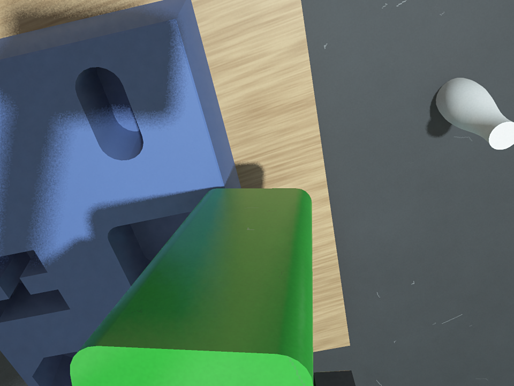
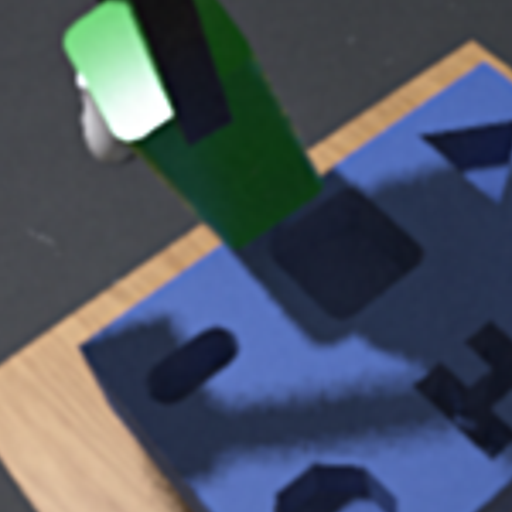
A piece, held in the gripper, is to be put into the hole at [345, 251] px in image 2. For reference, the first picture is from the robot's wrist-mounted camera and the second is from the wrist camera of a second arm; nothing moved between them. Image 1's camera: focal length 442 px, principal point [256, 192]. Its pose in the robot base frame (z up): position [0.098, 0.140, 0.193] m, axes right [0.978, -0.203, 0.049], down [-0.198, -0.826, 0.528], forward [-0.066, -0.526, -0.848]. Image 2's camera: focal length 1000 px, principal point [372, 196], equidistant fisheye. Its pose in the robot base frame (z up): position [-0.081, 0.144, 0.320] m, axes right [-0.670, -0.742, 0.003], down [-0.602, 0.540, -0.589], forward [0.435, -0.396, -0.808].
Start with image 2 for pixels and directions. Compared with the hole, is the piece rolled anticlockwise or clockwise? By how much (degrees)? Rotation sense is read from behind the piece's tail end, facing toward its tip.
9 degrees clockwise

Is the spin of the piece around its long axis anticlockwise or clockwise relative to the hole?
Clockwise

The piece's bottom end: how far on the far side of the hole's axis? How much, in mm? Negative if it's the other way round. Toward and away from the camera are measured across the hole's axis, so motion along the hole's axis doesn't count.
25.0

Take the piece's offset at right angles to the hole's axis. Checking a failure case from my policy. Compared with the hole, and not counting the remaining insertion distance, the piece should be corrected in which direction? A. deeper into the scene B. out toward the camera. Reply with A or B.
B

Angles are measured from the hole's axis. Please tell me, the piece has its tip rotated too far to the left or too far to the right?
Too far to the right.

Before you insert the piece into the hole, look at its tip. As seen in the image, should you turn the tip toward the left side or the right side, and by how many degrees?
The left side, 11 degrees

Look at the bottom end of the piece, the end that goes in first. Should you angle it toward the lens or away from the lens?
toward

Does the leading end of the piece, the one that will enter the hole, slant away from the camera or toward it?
away
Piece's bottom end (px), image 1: [258, 239]
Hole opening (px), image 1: [168, 258]
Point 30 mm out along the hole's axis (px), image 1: [157, 318]
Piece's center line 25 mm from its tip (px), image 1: [248, 271]
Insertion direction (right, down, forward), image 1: [-0.05, -0.53, 0.85]
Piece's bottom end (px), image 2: [249, 176]
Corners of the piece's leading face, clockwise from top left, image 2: [173, 166], [268, 100], [330, 187], [230, 256]
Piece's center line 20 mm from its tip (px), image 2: [232, 152]
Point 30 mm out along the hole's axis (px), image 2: [343, 193]
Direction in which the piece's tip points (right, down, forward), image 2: [0.15, 0.33, 0.93]
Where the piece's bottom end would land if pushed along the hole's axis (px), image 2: [252, 195]
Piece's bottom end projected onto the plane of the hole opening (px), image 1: [256, 223]

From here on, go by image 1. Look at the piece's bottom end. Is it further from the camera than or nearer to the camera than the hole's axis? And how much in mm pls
18.8 mm nearer
